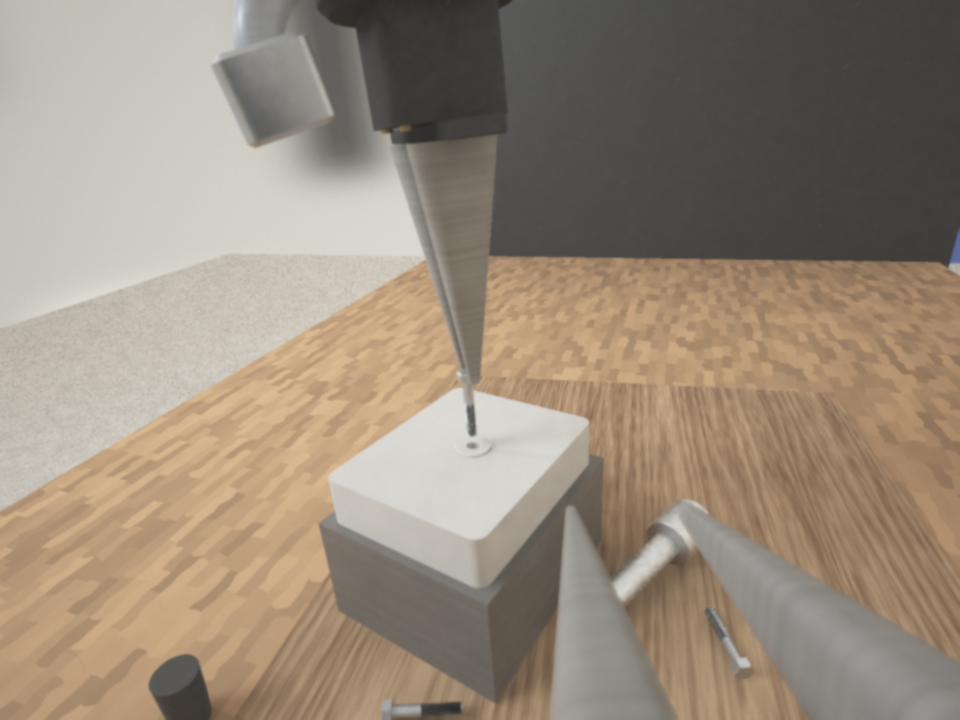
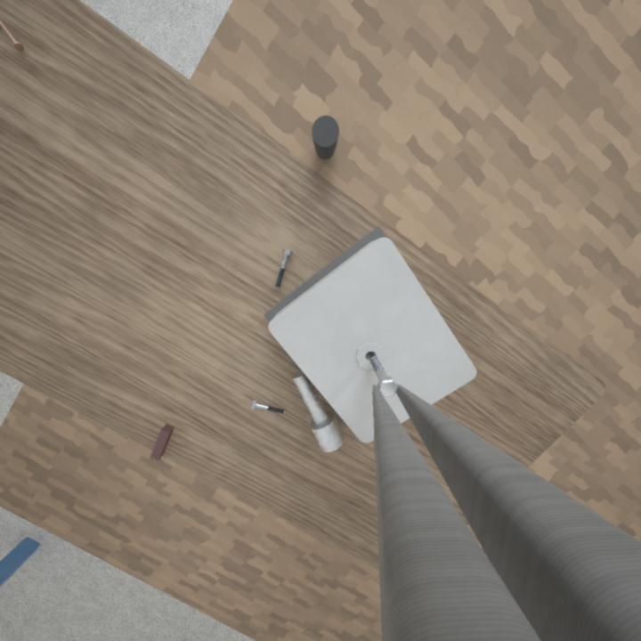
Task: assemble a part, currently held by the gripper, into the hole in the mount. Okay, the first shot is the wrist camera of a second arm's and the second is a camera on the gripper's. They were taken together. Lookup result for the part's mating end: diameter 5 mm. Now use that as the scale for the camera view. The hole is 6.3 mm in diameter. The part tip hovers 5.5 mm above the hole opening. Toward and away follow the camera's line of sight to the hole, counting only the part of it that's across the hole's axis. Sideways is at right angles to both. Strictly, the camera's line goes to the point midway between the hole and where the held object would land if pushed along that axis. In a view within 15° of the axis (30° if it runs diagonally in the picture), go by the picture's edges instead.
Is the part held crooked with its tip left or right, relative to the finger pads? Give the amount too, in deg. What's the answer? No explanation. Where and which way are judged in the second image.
Right, 2 degrees
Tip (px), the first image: [471, 434]
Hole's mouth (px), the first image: [473, 445]
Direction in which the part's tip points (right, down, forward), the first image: [0.07, 0.91, 0.40]
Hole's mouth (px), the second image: [371, 356]
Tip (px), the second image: [374, 360]
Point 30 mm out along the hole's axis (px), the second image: [382, 380]
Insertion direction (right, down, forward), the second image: [0.01, -0.24, 0.97]
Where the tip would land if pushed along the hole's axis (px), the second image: [372, 356]
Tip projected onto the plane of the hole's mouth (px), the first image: [472, 444]
